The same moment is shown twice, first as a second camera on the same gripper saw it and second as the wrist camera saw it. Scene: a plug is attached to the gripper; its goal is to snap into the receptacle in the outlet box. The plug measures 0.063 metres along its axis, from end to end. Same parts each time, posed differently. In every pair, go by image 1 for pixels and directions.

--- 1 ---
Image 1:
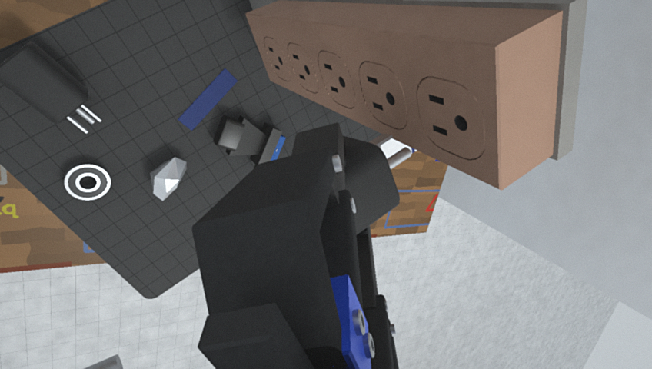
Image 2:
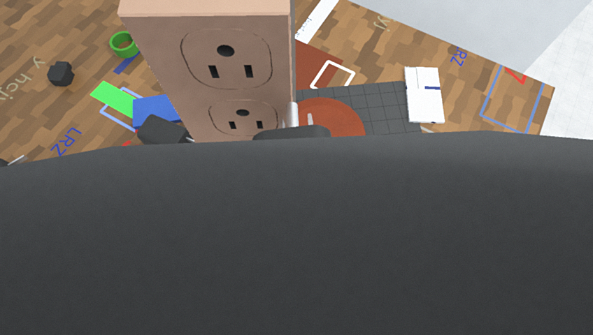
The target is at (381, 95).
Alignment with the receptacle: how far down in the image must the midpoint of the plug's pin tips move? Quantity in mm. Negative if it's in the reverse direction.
-24
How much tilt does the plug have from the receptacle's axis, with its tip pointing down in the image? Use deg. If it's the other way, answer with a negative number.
-2.3
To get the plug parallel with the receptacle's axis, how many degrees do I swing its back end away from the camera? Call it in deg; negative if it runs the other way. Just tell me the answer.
+1.5
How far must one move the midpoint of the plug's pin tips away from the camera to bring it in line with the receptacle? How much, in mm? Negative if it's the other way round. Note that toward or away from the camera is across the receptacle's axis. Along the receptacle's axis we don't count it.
-4
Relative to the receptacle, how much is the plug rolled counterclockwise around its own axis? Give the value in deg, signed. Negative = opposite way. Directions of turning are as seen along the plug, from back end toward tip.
+8.9
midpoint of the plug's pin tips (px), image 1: (399, 148)
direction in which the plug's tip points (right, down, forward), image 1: [0.80, -0.51, 0.32]

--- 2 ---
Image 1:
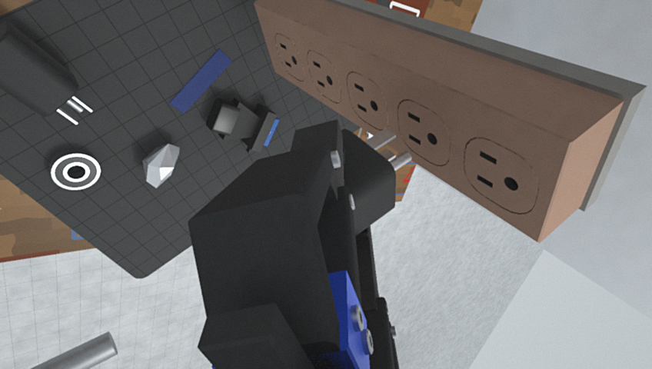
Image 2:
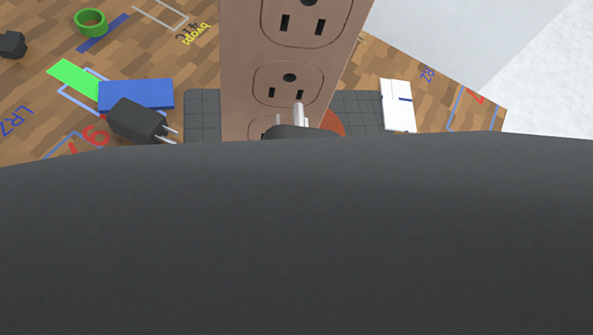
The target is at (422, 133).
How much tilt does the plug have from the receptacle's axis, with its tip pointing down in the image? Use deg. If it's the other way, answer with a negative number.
-0.4
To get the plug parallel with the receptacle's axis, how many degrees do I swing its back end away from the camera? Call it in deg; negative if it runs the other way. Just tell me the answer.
+0.4
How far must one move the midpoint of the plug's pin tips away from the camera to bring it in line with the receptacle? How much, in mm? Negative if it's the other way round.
-4
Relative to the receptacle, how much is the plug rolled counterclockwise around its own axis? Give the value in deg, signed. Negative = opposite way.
-6.5
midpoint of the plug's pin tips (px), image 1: (399, 148)
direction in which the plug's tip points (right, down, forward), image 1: [0.79, -0.51, 0.33]

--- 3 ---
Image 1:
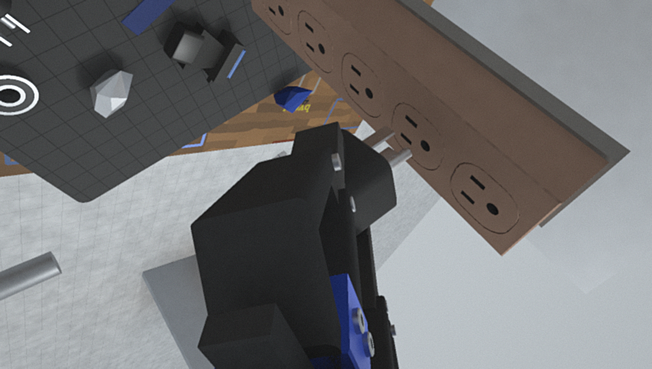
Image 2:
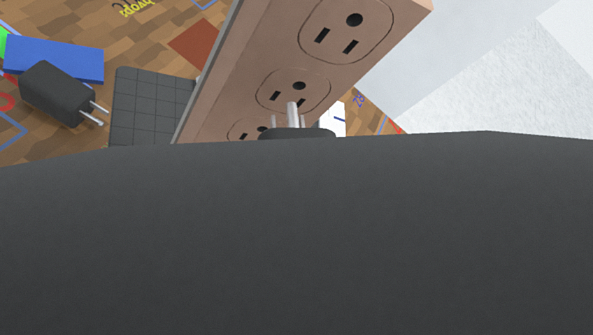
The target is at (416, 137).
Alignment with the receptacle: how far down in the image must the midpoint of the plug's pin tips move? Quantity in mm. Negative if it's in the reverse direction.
+1
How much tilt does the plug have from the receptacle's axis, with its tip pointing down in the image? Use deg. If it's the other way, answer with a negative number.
-1.7
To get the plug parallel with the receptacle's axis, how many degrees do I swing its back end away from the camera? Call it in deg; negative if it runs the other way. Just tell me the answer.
-3.4
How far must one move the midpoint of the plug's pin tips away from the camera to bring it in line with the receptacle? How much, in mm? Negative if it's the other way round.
+2
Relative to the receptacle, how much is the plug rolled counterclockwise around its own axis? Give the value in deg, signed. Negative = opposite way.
+17.9
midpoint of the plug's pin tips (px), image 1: (399, 145)
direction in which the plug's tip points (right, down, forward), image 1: [0.79, -0.54, 0.27]

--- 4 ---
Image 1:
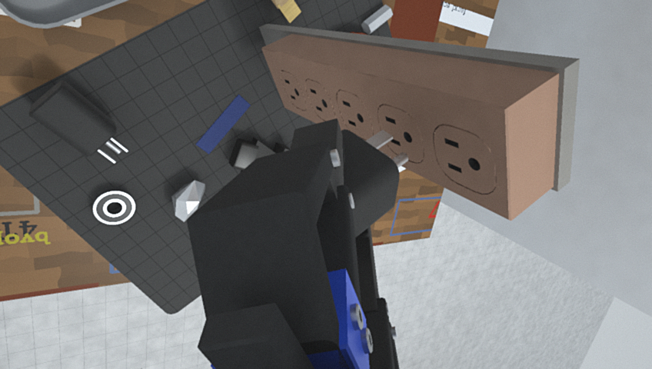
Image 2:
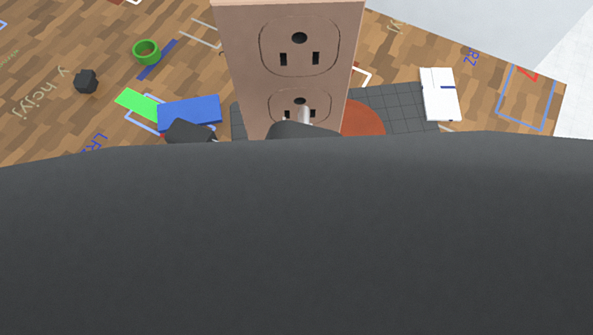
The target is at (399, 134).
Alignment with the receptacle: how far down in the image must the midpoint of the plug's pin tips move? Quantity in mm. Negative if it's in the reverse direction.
-5
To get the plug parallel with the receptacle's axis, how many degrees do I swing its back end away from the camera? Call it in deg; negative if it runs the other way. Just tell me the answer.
+9.0
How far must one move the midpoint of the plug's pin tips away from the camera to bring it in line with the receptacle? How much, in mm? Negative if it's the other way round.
+9
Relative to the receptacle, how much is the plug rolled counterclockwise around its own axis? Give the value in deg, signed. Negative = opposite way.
-19.5
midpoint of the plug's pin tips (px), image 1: (395, 149)
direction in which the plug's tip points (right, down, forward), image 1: [0.73, -0.50, 0.46]
